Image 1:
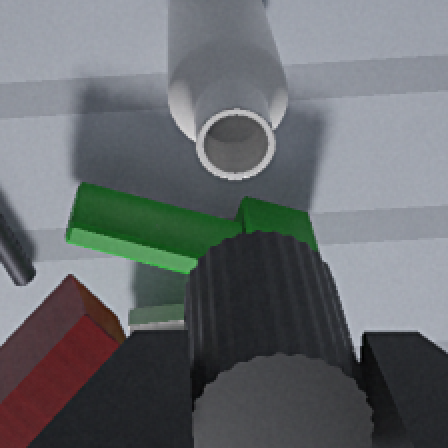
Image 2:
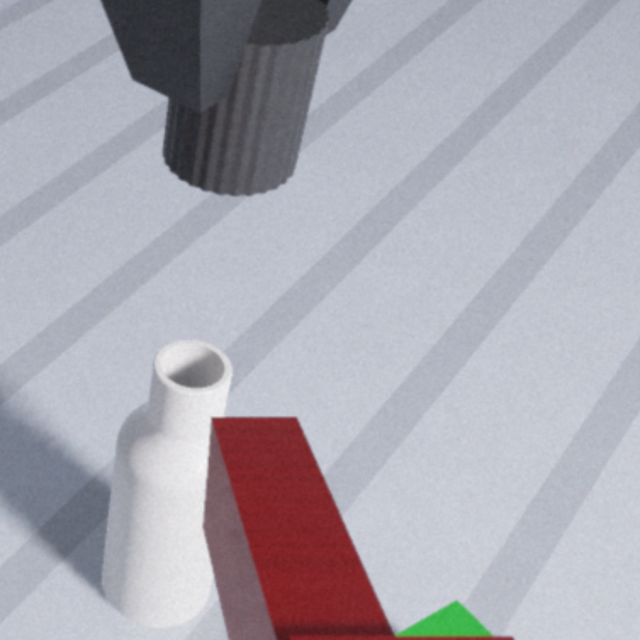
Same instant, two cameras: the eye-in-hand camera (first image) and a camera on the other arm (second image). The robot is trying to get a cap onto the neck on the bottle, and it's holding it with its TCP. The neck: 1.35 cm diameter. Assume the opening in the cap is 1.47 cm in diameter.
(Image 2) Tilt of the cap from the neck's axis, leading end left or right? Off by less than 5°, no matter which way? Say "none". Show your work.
Leading end at (228, 157)
10 mm back along its center line: (239, 94)
If it were straight, that would be at (239, 94)
The difference has a component of 0.0 px right
At about 7.36 px/mm, that's 0.0 / 7.36 = 0.0 mm
Its tail end leans asin(0.0 / 10) = 0° that way
Final answer: none
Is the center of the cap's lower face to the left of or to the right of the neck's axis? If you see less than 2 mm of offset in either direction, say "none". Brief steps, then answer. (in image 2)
Leading end at (228, 157), neck at (192, 365)
Gap along the axis ≈ 41.7 mm
Pushed straight on, it lands at (192, 365)
Its miss has a component of 0.2 px right
Scale that way ≈ 5.9 px/mm
Offset = 0.2 / 5.9 = 0.0 mm
Final answer: none
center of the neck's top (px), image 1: (235, 144)
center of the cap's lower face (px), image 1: (259, 296)
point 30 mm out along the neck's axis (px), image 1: (251, 244)
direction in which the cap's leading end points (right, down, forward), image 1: [0.00, -0.30, 0.95]
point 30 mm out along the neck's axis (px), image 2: (217, 223)
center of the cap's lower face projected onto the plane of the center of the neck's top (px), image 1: (235, 144)
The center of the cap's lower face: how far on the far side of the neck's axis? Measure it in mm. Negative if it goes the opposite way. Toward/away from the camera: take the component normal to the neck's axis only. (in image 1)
0.0
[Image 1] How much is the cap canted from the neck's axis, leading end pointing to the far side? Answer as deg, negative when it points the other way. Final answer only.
0
